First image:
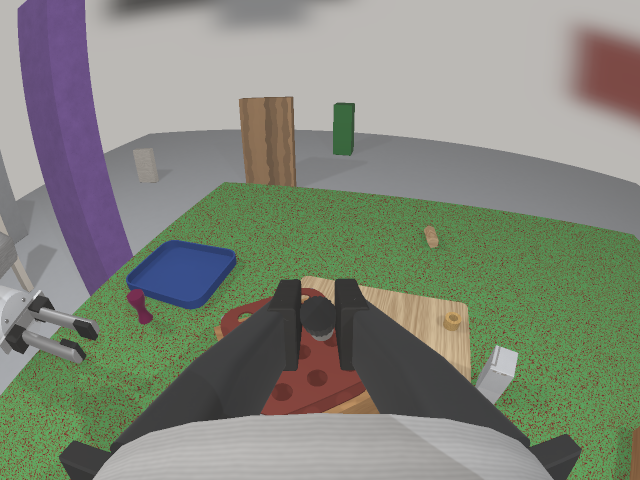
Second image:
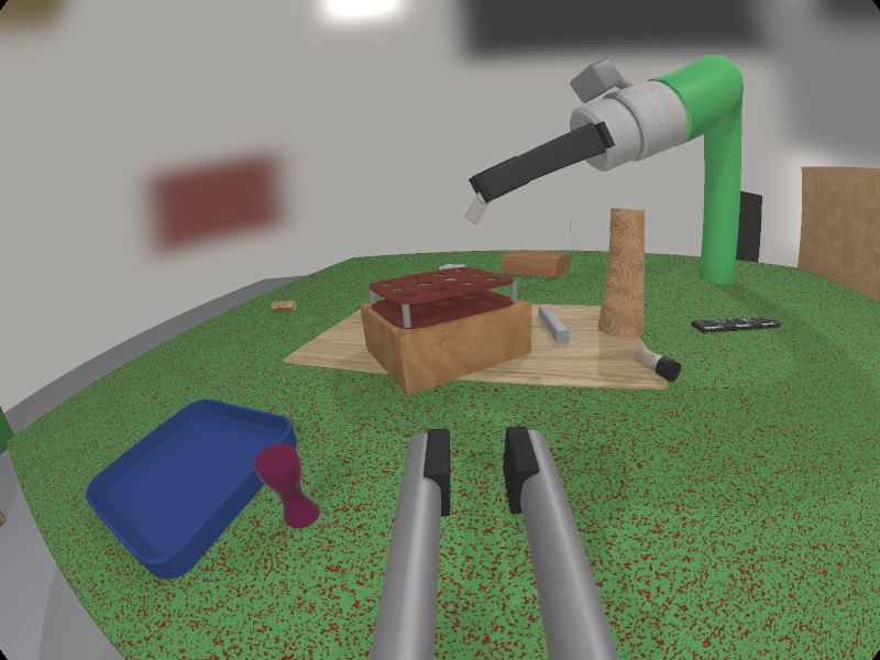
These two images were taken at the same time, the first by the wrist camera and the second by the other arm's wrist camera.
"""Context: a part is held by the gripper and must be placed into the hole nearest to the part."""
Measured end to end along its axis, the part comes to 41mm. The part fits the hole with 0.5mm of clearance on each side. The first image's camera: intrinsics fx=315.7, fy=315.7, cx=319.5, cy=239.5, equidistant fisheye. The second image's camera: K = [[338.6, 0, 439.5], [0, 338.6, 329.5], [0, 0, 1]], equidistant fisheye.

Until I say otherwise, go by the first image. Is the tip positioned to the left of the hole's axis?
no
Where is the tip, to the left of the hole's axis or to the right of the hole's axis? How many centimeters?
0.3 cm right
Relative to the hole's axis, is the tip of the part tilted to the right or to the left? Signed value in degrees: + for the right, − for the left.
2.9
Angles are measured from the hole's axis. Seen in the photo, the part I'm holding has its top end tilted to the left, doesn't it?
Yes
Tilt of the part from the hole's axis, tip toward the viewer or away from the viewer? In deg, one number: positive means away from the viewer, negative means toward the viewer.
31.8
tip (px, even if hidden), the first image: (321, 330)
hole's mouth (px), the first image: (317, 377)
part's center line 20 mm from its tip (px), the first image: (319, 322)
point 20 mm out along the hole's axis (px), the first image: (316, 360)
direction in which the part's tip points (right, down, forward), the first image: [0.05, 0.45, 0.89]
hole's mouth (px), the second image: (474, 274)
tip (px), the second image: (470, 221)
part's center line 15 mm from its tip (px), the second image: (478, 206)
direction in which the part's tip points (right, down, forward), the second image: [-0.46, 0.82, 0.35]
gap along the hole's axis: 4.8 cm
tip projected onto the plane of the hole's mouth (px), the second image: (473, 273)
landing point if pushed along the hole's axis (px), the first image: (321, 377)
